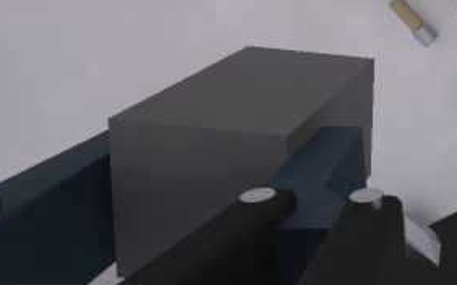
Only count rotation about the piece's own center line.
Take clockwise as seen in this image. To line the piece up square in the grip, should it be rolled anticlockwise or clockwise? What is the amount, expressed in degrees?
Anticlockwise, 6.0 deg
